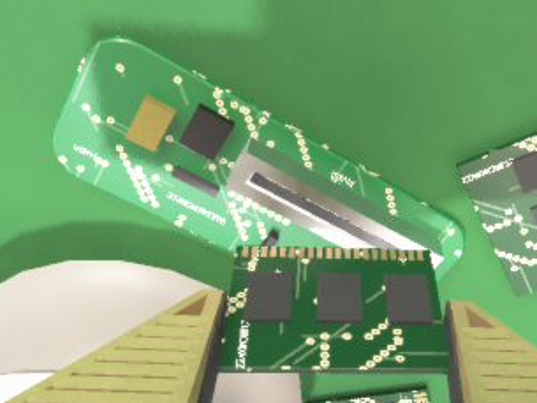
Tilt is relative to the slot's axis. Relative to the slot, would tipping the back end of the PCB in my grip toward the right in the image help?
No
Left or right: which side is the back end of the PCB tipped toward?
Right
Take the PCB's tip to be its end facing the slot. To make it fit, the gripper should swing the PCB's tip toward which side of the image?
Right
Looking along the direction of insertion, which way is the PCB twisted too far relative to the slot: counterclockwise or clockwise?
counterclockwise
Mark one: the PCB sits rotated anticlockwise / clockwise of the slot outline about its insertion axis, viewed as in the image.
anticlockwise
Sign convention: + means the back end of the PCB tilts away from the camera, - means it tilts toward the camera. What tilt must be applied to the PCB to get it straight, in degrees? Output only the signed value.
-2
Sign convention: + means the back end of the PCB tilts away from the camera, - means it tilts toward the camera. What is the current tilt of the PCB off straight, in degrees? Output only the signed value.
+2
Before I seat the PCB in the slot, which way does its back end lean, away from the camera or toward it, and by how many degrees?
Away from the camera, by 2 degrees.
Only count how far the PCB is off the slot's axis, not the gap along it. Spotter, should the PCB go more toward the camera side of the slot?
Yes
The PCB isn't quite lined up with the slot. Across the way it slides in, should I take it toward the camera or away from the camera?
toward
